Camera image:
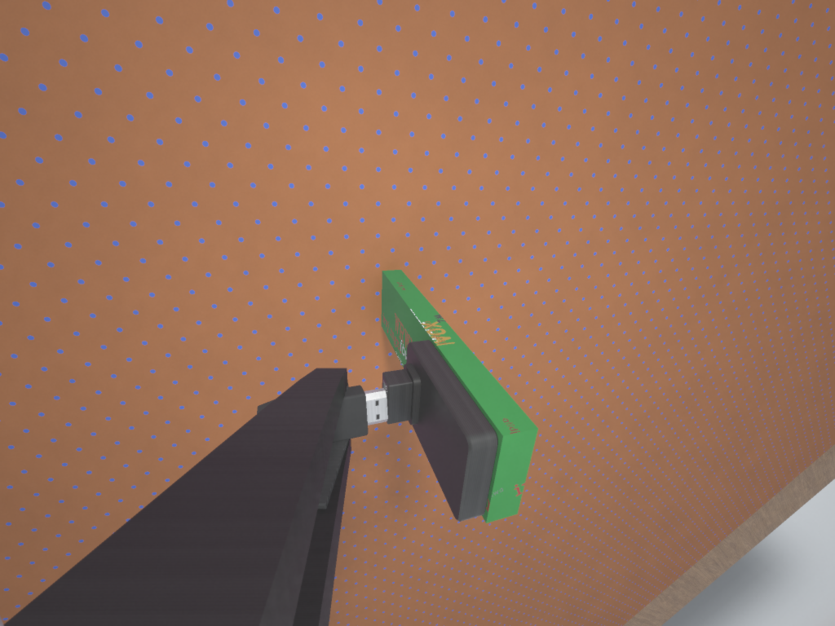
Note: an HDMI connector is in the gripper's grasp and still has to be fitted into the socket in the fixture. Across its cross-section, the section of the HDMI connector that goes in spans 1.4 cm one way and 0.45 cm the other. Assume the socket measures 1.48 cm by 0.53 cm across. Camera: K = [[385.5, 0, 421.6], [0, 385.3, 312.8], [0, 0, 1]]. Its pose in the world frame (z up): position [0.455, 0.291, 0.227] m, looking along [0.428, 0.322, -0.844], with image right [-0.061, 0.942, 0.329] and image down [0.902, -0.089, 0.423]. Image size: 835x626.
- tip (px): (386, 405)
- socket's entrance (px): (384, 398)
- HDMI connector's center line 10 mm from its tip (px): (362, 410)
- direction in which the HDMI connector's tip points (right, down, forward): [0.94, -0.11, 0.33]
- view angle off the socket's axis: 78.2°
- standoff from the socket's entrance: 0.2 mm
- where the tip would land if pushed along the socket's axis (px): (386, 405)

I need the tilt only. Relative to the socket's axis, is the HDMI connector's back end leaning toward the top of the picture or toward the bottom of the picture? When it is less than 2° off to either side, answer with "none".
none

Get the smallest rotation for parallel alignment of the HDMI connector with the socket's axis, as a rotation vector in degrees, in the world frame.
[1, 0, -1]

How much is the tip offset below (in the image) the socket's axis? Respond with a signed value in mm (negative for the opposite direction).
3.0

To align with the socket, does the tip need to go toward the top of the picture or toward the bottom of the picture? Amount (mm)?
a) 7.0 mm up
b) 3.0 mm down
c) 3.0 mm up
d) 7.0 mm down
c

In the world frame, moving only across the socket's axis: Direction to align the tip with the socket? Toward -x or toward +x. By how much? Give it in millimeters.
1.0 mm -x

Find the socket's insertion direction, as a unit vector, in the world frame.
[0.00, 1.00, 0.00]

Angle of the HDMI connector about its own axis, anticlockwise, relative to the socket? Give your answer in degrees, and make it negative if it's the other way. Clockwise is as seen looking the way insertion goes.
11.9
